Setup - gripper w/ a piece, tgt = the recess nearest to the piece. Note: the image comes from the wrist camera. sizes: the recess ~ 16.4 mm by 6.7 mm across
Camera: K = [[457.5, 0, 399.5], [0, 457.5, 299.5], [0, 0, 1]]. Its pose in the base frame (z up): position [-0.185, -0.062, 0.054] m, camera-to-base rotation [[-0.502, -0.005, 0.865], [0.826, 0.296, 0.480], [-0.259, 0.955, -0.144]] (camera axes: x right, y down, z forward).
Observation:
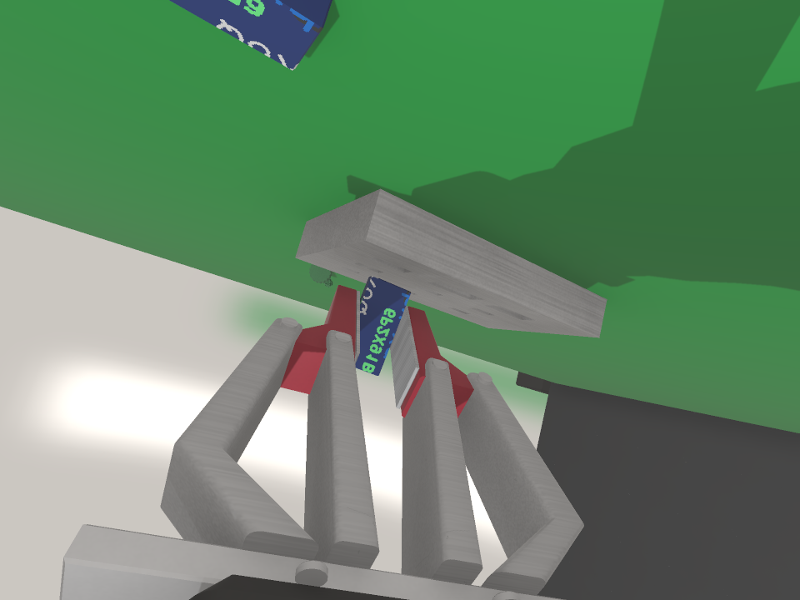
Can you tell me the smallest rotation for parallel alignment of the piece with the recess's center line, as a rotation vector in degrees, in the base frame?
[-4, -5, 0]
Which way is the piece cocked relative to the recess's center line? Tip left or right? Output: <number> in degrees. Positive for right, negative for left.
+6
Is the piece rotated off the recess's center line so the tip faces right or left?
Right
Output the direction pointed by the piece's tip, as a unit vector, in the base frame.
[-0.09, 0.07, -0.99]
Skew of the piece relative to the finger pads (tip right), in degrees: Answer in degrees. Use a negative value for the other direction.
+5
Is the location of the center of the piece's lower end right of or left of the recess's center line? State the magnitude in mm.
Right, 1.8 mm
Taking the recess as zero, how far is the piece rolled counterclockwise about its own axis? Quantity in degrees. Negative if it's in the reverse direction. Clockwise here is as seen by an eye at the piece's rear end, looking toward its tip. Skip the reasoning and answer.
+15
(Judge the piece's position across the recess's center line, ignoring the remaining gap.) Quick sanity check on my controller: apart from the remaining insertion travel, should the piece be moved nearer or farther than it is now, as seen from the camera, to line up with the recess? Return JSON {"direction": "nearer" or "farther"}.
{"direction": "farther"}
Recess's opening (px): (390, 265)
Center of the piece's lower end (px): (390, 283)
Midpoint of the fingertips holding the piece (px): (375, 316)
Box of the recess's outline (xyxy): [367, 257, 412, 272]
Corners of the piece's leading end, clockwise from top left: (369, 276), (372, 275), (411, 291), (407, 292)
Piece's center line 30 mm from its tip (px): (359, 360)
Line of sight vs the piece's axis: 83°
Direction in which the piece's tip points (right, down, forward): [0.36, -0.93, 0.10]
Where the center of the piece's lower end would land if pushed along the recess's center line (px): (395, 264)
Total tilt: 7°
